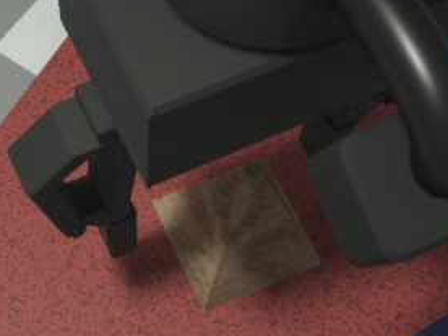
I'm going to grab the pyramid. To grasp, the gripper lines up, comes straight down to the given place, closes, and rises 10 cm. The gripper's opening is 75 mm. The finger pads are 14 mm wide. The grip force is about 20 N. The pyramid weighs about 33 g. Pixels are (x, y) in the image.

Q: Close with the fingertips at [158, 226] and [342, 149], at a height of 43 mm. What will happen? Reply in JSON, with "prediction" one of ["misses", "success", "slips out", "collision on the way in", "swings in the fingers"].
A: {"prediction": "success"}
